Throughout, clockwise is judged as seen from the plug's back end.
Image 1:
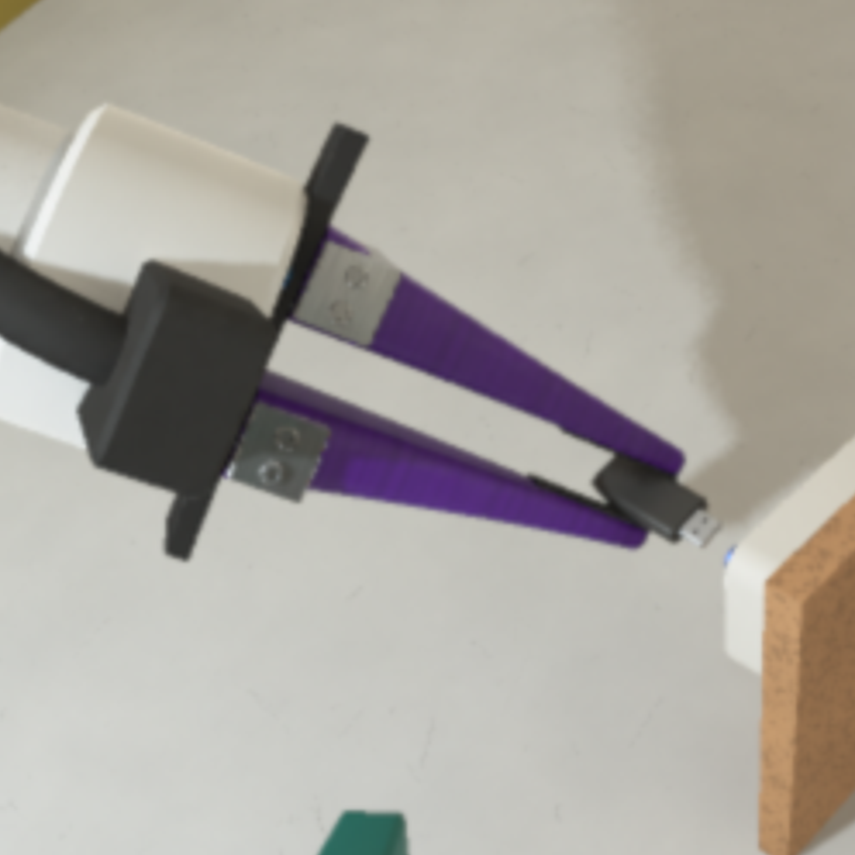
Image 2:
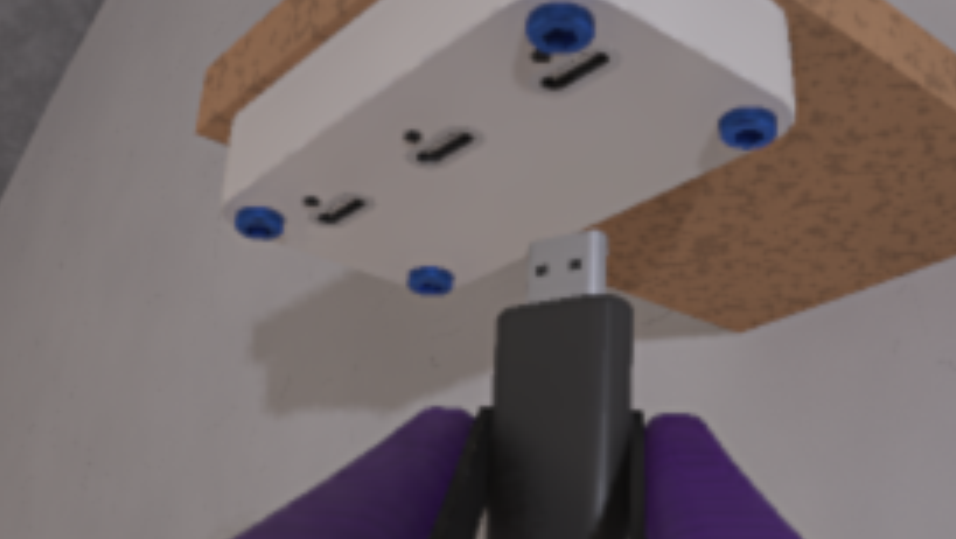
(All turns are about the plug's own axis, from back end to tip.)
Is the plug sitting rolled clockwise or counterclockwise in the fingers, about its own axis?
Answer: counterclockwise
